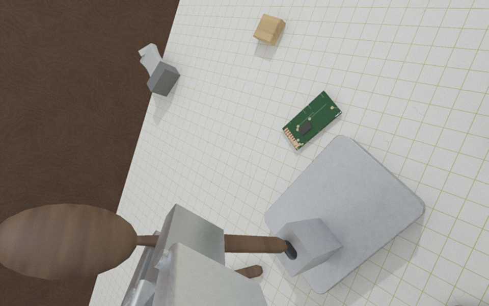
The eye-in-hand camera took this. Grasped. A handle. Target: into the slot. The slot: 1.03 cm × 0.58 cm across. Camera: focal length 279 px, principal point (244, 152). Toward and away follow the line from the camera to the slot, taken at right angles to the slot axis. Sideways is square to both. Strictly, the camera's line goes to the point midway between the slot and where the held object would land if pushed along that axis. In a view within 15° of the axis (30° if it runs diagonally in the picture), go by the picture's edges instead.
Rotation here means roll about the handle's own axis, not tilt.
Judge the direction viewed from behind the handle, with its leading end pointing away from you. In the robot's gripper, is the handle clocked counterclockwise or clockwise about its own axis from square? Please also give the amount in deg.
11 degrees clockwise
